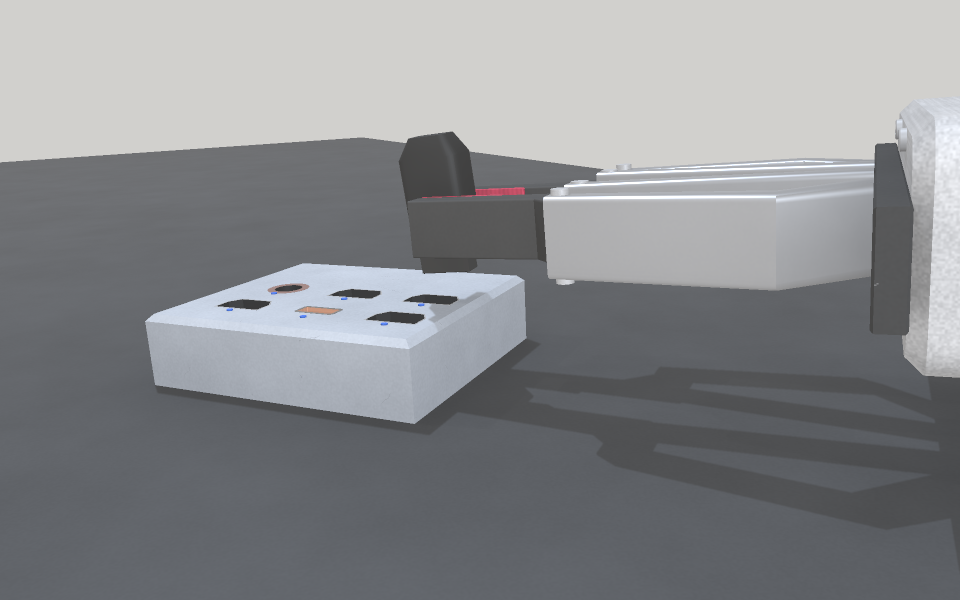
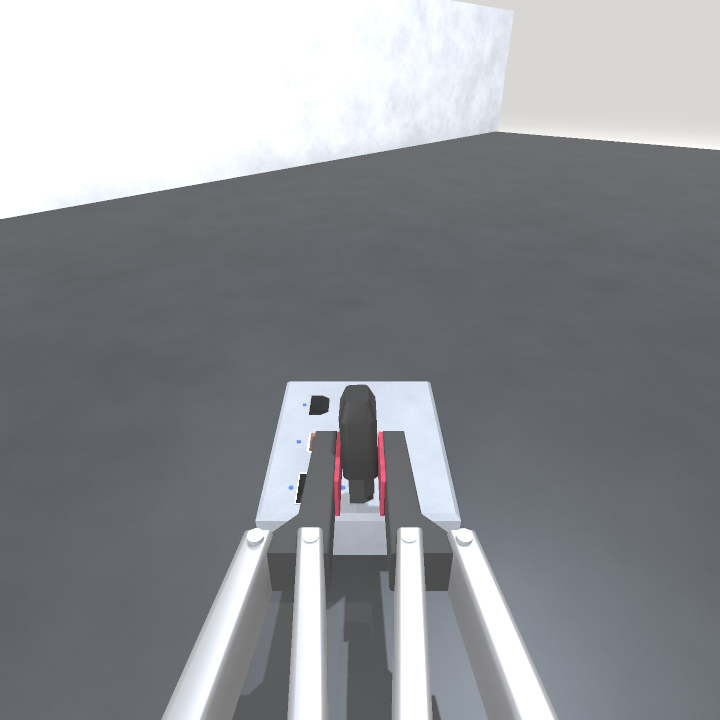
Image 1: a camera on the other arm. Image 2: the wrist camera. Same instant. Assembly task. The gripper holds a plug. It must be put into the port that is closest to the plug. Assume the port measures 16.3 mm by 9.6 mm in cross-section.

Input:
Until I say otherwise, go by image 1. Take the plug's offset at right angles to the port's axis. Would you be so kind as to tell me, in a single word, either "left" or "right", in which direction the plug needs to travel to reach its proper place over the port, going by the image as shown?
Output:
left
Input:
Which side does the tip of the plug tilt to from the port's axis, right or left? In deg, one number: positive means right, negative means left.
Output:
6
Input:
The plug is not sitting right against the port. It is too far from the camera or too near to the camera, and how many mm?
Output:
Too near to the camera, by 3 mm.
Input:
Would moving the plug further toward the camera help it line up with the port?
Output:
No
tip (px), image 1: [452, 268]
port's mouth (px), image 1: [433, 299]
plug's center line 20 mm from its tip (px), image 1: [442, 204]
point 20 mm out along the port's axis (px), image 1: [429, 235]
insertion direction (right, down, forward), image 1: [0.05, 0.97, 0.25]
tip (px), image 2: [362, 484]
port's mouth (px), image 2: [361, 487]
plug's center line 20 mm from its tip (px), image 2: [359, 441]
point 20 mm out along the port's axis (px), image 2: [361, 451]
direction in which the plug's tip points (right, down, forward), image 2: [0.05, 0.90, 0.44]
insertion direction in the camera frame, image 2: [0.00, 0.85, 0.53]
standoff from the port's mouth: 10 mm
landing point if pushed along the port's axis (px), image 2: [362, 501]
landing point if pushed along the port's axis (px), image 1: [454, 300]
